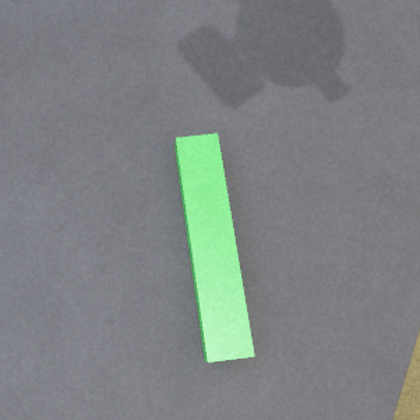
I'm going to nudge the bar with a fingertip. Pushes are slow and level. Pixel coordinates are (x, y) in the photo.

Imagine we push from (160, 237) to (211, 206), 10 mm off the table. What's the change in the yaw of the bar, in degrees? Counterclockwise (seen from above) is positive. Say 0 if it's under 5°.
-19
